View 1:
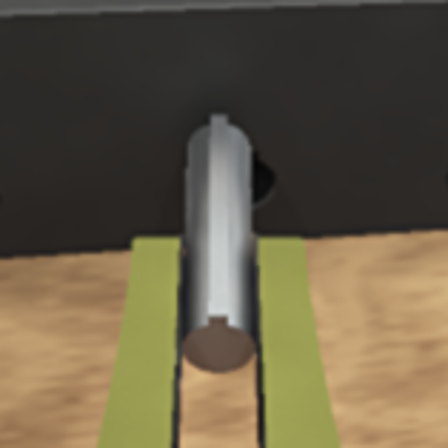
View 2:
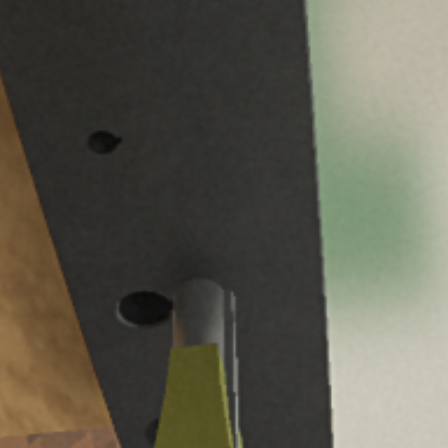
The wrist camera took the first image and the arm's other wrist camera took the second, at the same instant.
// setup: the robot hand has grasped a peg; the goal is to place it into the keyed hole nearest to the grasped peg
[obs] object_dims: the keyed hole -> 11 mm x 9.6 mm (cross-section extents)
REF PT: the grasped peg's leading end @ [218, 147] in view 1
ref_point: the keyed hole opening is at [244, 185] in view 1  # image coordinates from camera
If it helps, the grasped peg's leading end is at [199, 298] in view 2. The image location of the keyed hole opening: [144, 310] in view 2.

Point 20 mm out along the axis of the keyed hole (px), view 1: [268, 274]
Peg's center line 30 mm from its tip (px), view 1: [218, 296]
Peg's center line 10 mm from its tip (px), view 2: [199, 336]
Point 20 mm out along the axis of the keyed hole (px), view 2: [146, 398]
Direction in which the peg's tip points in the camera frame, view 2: [0.00, -0.58, 0.82]
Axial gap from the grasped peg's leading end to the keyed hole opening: 0.36 cm
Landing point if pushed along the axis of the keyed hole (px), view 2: [198, 283]
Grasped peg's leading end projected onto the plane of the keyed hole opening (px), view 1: [215, 133]

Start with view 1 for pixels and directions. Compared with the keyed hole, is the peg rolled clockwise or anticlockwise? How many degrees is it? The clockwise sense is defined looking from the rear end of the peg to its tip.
Anticlockwise, 3 degrees

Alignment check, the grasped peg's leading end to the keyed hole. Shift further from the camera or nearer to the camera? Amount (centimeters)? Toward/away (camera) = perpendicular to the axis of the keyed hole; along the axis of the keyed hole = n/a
Further, 1.17 cm

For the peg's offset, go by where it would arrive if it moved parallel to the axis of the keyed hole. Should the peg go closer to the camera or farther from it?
Farther

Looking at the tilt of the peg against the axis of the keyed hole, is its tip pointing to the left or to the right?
Right

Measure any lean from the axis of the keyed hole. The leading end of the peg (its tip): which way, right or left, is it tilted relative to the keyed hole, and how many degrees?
Right, 9°

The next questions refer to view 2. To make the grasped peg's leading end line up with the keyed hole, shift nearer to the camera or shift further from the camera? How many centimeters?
Further, 0.65 cm

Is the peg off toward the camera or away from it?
toward
